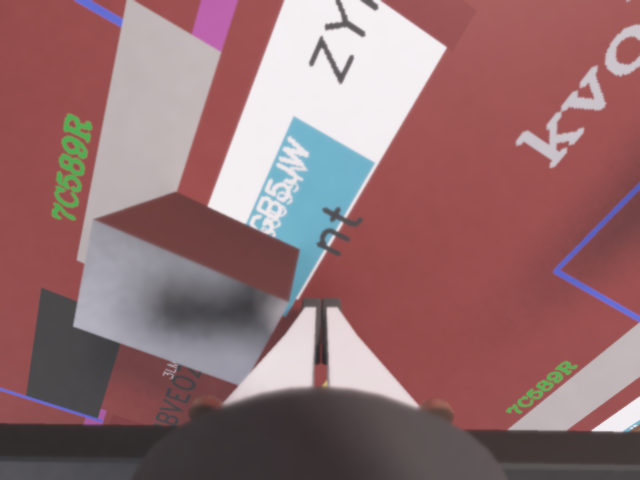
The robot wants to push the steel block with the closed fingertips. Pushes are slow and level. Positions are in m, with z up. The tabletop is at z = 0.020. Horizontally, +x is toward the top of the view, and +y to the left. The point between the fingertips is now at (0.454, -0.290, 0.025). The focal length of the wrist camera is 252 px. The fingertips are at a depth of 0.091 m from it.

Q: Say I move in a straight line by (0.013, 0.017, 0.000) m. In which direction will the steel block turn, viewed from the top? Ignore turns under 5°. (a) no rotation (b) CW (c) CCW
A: c

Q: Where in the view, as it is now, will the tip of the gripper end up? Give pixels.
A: (271, 274)

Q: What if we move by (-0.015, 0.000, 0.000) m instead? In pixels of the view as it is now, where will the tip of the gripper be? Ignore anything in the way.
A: (321, 338)

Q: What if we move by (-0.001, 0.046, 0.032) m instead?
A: (136, 388)

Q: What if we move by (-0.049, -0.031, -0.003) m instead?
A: (391, 396)

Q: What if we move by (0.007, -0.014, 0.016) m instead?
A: (368, 320)
